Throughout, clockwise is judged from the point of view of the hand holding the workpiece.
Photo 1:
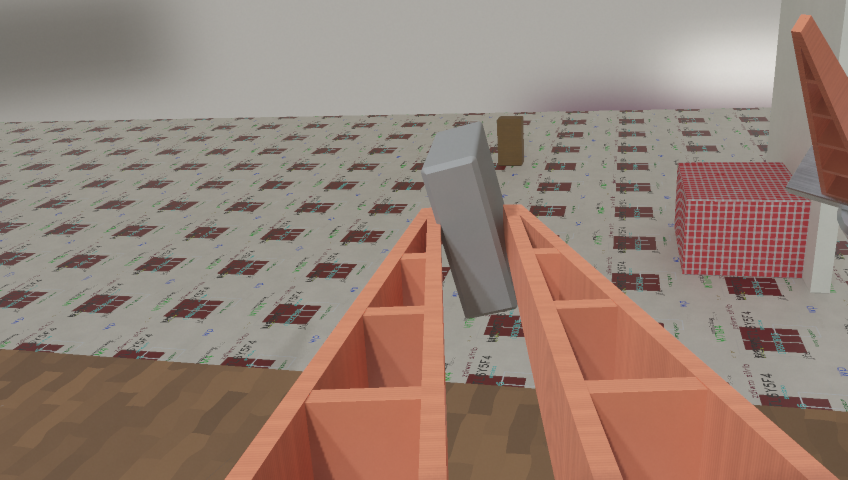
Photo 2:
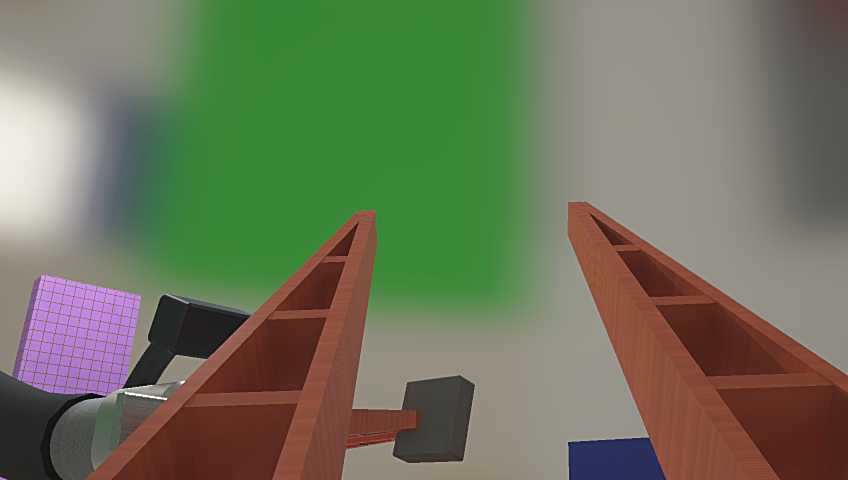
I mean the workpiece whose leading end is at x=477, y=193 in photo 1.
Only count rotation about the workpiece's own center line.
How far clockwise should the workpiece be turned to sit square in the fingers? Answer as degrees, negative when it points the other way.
14

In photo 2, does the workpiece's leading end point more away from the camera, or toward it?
Toward

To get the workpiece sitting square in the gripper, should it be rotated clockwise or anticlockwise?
Clockwise
